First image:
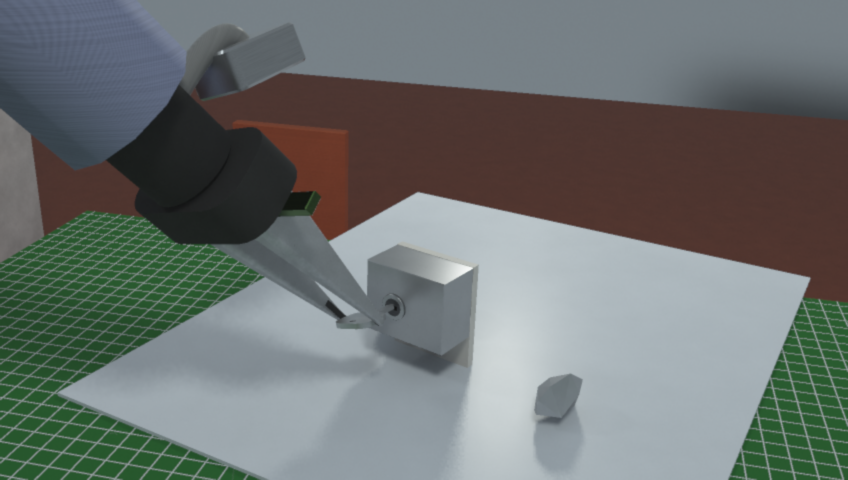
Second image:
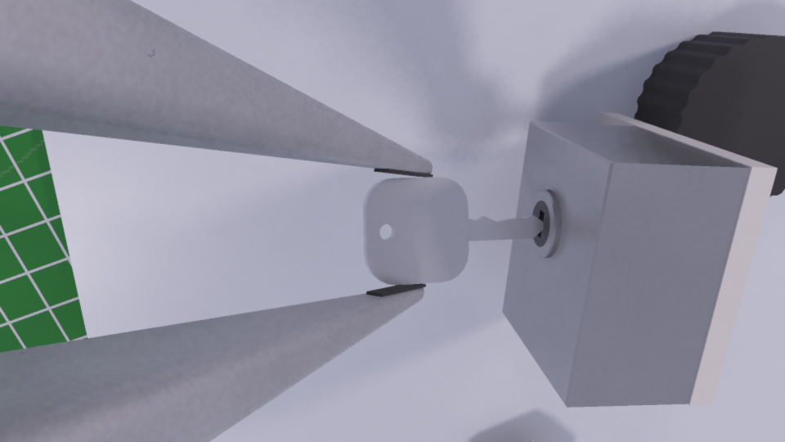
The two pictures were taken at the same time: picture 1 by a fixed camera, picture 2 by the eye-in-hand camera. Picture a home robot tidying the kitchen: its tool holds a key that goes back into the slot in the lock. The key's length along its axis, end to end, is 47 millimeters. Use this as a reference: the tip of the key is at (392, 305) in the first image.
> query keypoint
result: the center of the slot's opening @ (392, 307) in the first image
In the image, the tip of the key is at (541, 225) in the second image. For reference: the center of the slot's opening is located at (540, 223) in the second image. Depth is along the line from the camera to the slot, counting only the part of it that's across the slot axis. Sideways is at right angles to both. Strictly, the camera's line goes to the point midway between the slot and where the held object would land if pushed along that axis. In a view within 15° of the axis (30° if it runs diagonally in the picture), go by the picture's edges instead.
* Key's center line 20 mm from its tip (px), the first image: (374, 314)
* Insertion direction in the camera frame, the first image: [0.58, -0.29, 0.76]
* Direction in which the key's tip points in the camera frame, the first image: [0.55, -0.20, 0.81]
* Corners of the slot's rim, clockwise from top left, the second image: (540, 209), (544, 212), (540, 238), (536, 234)
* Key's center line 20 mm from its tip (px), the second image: (469, 228)
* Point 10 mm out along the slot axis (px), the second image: (504, 222)
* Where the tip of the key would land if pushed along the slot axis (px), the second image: (542, 225)
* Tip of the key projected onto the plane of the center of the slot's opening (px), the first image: (392, 305)

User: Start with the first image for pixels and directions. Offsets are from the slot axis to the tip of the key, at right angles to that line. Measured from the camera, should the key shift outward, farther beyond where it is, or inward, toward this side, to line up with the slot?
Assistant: Outward

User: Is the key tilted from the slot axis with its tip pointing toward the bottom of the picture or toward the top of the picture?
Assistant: Down

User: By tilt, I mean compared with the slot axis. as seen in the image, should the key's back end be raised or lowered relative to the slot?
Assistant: it should be lowered.

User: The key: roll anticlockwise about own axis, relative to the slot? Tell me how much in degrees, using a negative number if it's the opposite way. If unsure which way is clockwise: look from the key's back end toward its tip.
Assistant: 16

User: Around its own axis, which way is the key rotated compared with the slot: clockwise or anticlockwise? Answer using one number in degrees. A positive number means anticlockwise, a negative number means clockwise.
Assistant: 16

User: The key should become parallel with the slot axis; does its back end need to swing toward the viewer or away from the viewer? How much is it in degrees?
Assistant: Away, 5°

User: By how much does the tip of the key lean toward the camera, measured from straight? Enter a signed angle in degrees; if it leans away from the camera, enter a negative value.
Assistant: -5°

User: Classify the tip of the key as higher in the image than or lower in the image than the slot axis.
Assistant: Higher
